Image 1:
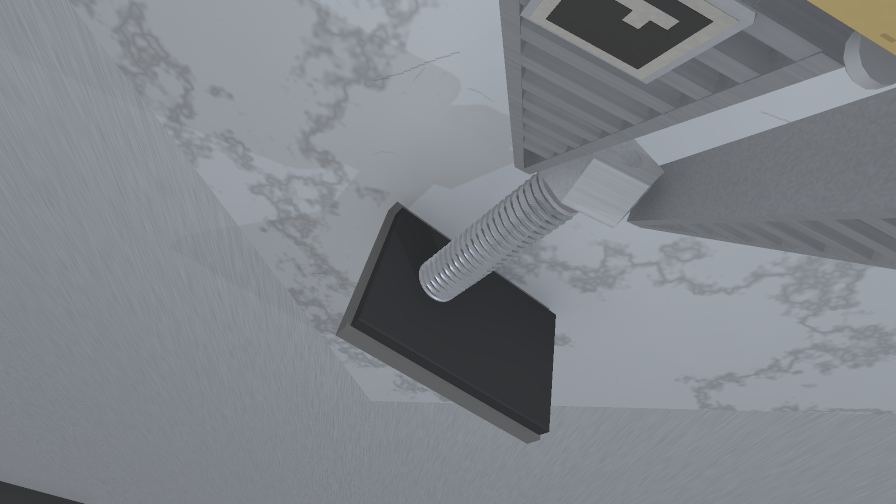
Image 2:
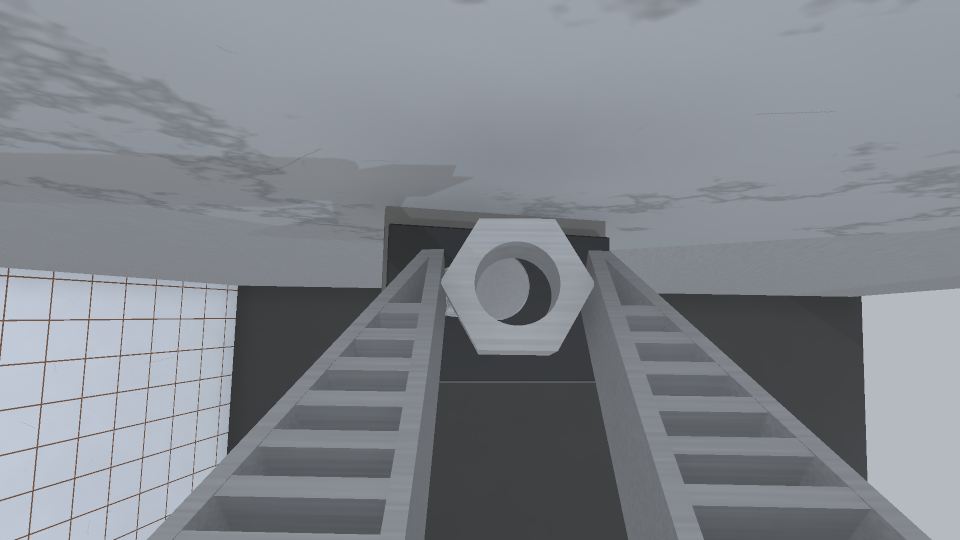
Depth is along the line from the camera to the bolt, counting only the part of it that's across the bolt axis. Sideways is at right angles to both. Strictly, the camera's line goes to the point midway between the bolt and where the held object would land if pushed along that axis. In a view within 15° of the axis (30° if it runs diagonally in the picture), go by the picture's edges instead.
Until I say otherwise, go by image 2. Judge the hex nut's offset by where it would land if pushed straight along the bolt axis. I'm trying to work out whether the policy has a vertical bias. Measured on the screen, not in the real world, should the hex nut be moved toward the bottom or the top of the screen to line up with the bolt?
Top

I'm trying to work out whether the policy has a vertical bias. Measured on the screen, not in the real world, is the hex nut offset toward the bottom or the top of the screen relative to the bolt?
Bottom

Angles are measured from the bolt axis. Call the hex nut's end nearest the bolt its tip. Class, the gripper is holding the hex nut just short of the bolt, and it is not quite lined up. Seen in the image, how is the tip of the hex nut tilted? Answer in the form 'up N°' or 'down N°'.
down 9.9°

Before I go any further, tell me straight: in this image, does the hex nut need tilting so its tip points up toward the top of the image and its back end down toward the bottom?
Yes

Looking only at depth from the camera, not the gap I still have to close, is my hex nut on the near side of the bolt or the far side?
It's on the far side.

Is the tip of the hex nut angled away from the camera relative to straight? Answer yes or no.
yes
